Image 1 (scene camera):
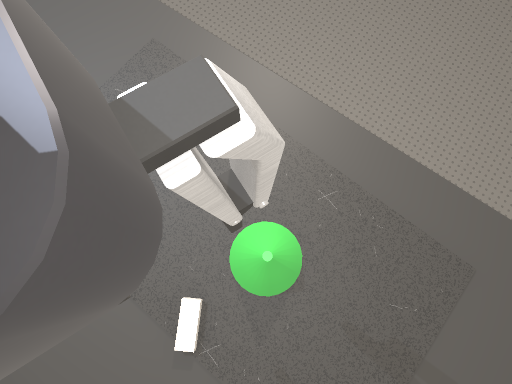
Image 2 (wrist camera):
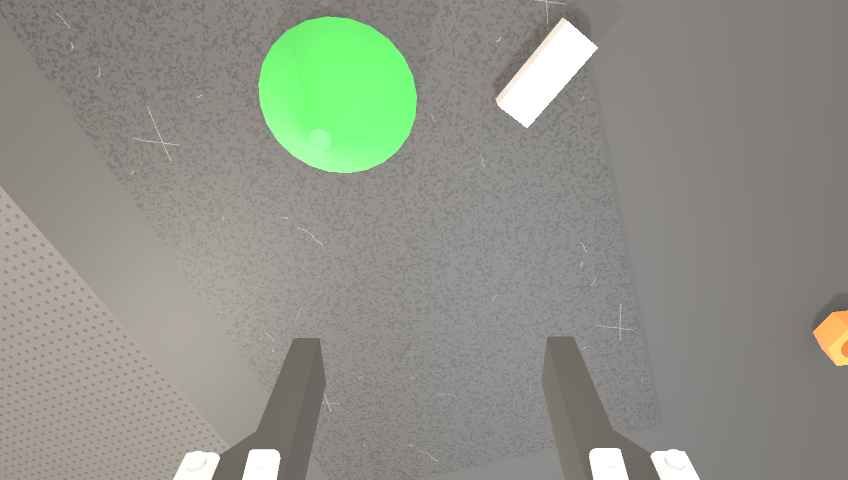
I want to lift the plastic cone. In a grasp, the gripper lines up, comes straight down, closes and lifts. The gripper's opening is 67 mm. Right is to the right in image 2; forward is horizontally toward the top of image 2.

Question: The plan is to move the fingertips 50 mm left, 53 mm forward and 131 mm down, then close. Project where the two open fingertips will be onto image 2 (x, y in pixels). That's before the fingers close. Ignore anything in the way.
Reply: (249, 73) and (396, 71)

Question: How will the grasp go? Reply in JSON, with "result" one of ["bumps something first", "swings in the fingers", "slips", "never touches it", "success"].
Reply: {"result": "slips"}
